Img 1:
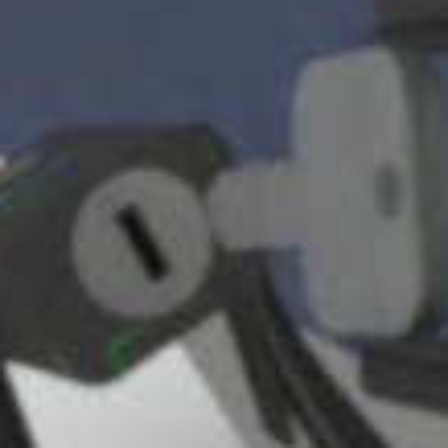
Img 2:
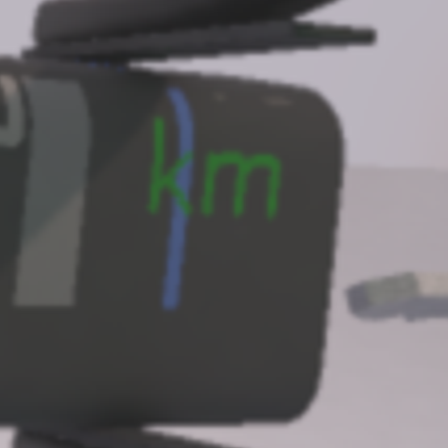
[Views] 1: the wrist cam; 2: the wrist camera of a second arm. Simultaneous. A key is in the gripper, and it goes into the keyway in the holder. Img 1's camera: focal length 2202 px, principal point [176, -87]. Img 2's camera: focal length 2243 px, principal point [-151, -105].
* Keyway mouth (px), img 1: [142, 243]
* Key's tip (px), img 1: [219, 207]
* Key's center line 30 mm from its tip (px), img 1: [376, 191]
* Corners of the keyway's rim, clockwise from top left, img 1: [112, 215], [134, 200], [173, 271], [151, 285]
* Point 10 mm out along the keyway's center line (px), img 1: [186, 249]
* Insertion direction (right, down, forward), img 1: [-0.37, 0.09, 0.92]
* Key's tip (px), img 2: [356, 297]
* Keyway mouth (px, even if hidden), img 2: [243, 253]
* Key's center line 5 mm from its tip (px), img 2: [403, 297]
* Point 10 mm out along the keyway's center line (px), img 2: [351, 257]
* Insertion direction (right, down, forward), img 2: [-0.85, -0.11, -0.51]
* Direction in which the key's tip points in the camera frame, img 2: [-0.81, -0.11, -0.58]
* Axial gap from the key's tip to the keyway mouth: 1.29 cm
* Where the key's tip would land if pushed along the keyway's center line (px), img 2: [218, 294]
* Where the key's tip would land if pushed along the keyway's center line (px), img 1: [160, 202]
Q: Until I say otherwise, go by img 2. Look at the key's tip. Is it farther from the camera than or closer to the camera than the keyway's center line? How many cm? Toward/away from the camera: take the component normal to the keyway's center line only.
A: Farther, 0.26 cm
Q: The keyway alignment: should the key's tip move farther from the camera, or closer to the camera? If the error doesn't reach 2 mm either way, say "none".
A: Closer
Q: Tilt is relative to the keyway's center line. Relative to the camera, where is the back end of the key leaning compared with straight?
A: Away from the camera
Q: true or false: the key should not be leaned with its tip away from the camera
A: false
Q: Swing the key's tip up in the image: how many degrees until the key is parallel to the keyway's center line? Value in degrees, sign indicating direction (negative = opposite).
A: 0
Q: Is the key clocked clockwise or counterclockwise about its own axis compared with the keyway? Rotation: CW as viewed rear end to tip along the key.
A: Clockwise
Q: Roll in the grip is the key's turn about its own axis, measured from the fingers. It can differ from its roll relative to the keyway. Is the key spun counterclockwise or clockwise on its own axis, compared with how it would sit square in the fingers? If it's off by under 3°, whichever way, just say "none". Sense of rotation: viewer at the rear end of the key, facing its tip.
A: Counterclockwise
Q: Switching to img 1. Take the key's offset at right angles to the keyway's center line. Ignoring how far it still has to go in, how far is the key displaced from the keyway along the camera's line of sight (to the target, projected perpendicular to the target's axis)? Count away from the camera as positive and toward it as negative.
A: +1.2 mm
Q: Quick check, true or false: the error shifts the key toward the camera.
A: False
